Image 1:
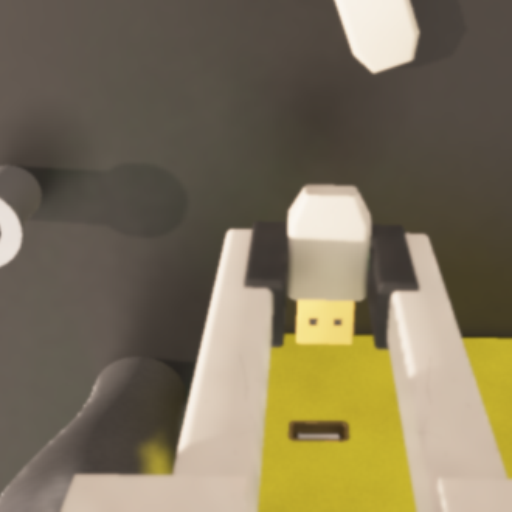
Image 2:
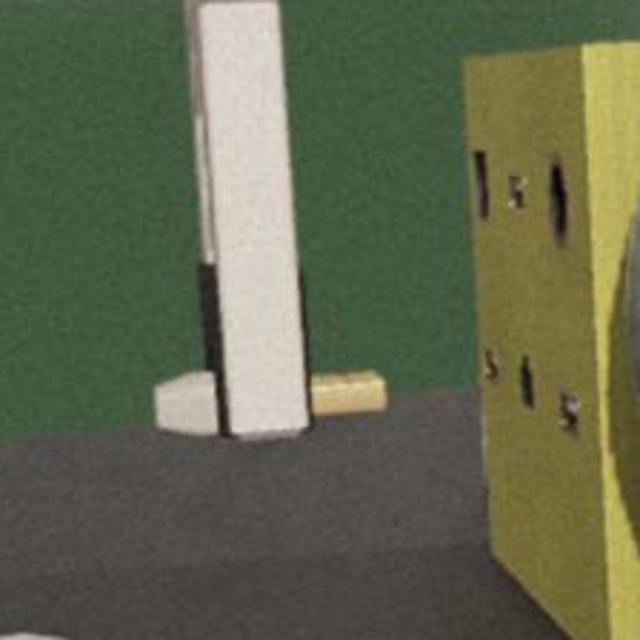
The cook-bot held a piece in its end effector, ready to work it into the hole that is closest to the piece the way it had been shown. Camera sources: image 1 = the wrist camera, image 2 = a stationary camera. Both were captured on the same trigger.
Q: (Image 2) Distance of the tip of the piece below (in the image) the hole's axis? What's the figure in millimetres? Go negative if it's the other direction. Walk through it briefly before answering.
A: Tip at [380, 390], hole at [569, 414]
Gap along the axis ≈ 30.5 mm
Pushed straight in, it lands at [567, 376]
Its miss has a component of 38.1 px up in the image
Scale that way ≈ 6.14 px/mm
Offset = 38.1 / 6.14 = 6.2 mm
So: -6.2

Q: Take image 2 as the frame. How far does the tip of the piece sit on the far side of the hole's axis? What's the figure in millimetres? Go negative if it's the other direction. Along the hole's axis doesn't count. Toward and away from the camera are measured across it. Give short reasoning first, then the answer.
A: Image 2: tip at [380, 390], hole at [569, 414]
Image 1: tip at [324, 338], hole at [318, 430]
Let g be the gap along the axis, d the offset away from image 2's camera, and s the offset downward in image 2
s ≈ -6.2 mm
In image 2 it looks 29.7 mm out along the axis: 0.98 g + 0.2 d = 29.7
In image 1 it looks 0.2 mm across the axis (right is positive): 0.98 d - 0.19 s = 0.2
Solving: g = 30.5 mm, d = -1.0 mm
So: -1.0

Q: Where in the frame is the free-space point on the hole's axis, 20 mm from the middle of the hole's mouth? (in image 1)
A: [322, 361]

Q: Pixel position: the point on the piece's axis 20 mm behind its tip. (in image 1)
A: [327, 257]

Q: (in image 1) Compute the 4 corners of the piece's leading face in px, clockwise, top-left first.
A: [297, 332], [351, 333], [352, 345], [296, 344]

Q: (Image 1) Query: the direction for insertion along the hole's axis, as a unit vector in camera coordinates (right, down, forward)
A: [-0.05, 0.94, 0.34]

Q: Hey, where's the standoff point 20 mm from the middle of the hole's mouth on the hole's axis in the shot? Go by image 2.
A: [447, 424]

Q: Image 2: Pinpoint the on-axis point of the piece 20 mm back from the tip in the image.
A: [254, 400]

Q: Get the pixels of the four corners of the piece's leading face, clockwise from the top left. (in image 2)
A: [374, 372], [384, 381], [386, 409], [376, 399]

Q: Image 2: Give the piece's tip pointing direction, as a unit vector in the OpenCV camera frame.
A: [0.98, -0.08, 0.19]

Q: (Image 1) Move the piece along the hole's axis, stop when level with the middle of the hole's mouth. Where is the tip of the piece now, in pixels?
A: [318, 449]

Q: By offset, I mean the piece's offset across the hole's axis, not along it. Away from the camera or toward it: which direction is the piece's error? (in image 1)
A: Toward the camera.

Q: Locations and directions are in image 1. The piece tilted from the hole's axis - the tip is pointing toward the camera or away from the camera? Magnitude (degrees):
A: 0°

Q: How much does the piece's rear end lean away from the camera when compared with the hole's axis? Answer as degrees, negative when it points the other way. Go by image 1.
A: 0
